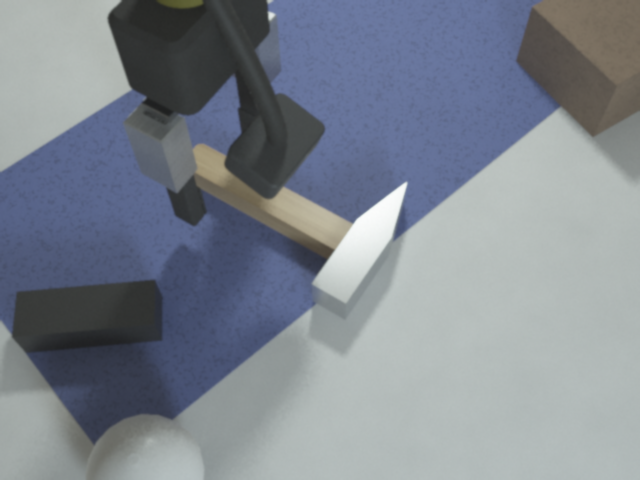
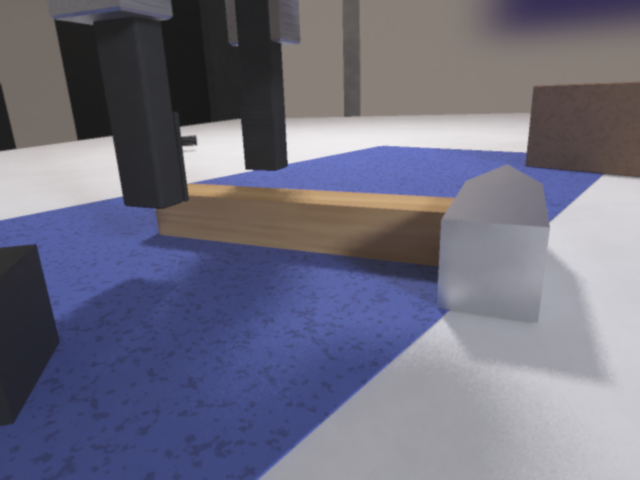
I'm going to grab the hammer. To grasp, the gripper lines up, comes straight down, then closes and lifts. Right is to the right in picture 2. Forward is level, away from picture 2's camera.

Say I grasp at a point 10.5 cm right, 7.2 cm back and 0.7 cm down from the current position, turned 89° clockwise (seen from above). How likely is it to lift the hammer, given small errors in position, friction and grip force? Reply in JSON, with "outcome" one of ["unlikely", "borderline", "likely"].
{"outcome": "likely"}
